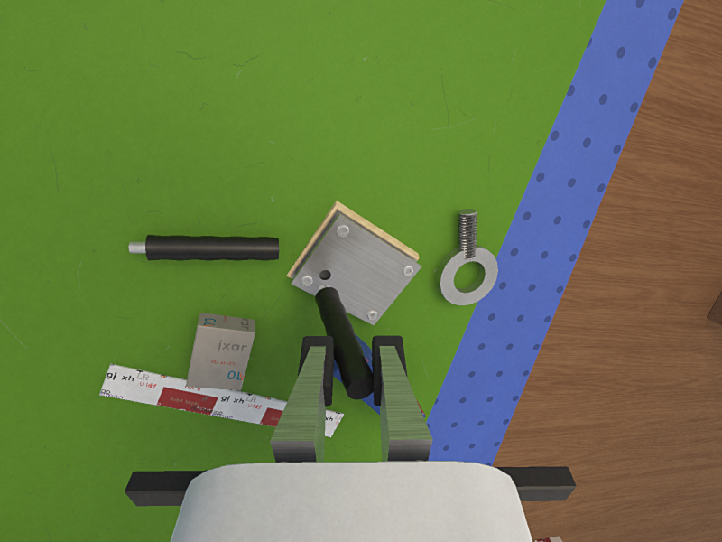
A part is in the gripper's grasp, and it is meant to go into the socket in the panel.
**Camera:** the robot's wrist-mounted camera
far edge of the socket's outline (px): (326, 279)
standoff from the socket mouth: 9 mm

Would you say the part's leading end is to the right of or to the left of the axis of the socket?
left
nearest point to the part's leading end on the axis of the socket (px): (327, 283)

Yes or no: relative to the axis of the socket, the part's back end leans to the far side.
yes

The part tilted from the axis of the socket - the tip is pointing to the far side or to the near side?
near side
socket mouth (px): (325, 275)

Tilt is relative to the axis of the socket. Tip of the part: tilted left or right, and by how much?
Left by 4°

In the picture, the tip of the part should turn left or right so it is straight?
right
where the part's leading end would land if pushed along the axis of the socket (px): (321, 279)
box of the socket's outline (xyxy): [319, 269, 331, 280]
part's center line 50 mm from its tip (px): (352, 363)
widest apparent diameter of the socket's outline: 12 px
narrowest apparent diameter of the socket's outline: 10 px

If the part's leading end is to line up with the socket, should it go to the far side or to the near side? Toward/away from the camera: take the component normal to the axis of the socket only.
near side

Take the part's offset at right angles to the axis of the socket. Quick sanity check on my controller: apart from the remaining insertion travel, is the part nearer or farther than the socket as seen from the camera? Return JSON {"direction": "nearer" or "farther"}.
{"direction": "farther"}
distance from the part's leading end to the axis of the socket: 3 mm
